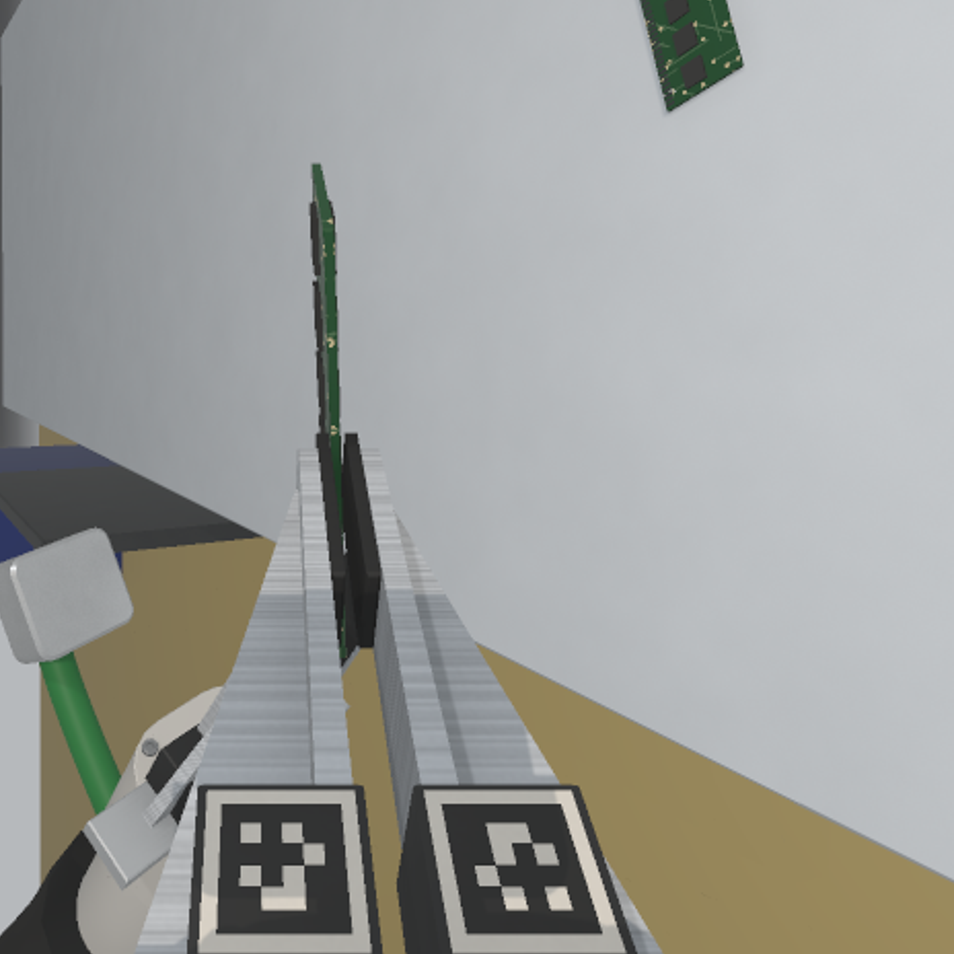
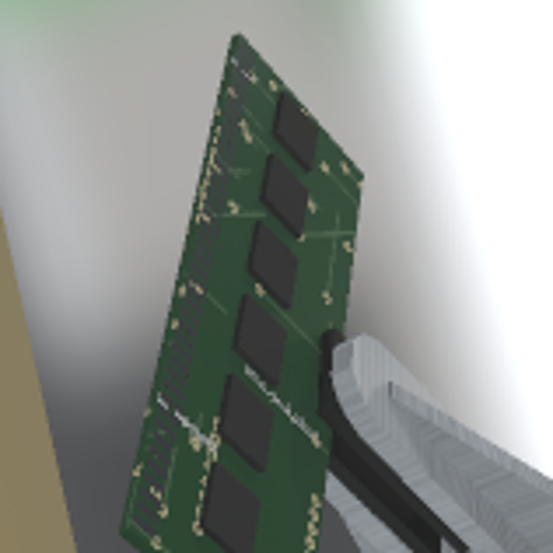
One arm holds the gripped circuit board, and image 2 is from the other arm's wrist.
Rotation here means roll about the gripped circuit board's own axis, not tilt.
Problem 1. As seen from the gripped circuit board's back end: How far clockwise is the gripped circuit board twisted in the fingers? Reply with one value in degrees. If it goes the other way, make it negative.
-4
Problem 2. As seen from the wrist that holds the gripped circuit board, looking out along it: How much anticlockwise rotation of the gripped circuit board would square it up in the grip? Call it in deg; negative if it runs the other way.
-4
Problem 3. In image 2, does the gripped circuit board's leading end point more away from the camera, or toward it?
Toward
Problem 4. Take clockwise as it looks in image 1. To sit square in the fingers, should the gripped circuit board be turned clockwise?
Yes
